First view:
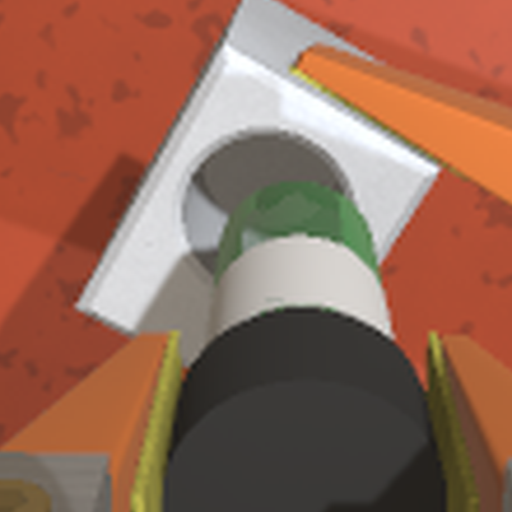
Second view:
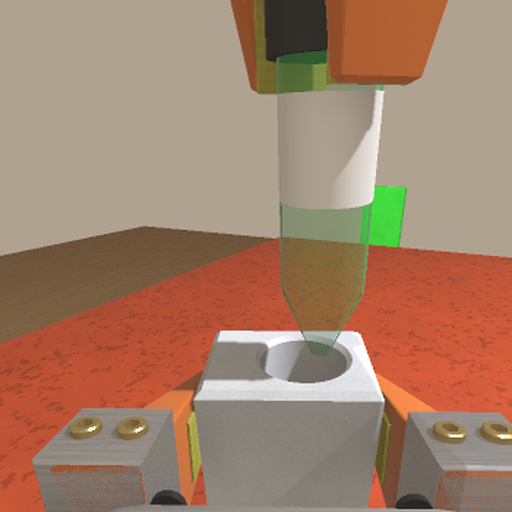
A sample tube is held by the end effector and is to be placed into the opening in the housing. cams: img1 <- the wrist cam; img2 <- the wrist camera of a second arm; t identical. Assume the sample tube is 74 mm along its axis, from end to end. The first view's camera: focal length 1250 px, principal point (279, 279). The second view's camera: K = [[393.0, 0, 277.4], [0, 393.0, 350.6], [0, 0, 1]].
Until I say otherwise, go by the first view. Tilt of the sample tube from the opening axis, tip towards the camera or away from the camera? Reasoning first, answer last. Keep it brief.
If it were straight, the sample tube would be seen about 16° from end-on
It's seen about 19° from end-on
Its back end leans 19 - 16 = 3° away from the camera, so its tip points towards the camera
Answer: towards
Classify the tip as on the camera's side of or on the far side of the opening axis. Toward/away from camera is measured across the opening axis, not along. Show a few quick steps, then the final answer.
The first view: tip at (294, 210), opening at (264, 218)
The second view: tip at (319, 351), opening at (303, 356)
Let g be the gap along the axis, d the offset away from the first view's camera, and s the offset to the right in the first view
s ≈ 4.0 mm
In the first view it looks -1.6 mm out along the axis: 0.29 g + 0.96 d - 0.04 s = -1.6
In the second view it looks 1.4 mm out along the axis: 0.87 g - 0.24 d - 0.44 s = 1.4
Solving: g = 3.0 mm, d = -2.4 mm
Answer: camera's side
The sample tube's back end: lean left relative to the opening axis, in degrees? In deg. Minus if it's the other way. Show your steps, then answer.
Tip at (294, 210)
50 mm back along its center line: (300, 375)
If it were straight, that would be at (287, 357)
The difference has a component of 14.4 px right
At about 10.39 px/mm, that's 14.4 / 10.39 = 1.4 mm
Its back end leans asin(1.4 / 50) = 2° that way, so its tip points left
Answer: -2
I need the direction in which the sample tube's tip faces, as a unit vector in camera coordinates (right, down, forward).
[0.00, -0.37, 0.93]
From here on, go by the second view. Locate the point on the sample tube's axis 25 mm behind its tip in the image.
(323, 254)
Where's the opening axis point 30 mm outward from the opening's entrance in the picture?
(307, 240)
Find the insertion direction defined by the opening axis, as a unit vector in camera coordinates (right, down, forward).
[0.00, 0.87, 0.49]
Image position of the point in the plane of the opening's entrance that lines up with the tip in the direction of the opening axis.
(319, 361)
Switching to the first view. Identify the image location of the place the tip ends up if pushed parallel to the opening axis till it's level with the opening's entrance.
(295, 204)
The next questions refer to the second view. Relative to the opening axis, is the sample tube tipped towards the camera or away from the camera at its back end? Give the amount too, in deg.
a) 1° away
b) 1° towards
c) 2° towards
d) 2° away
c
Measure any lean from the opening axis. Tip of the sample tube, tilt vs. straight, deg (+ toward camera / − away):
-2°
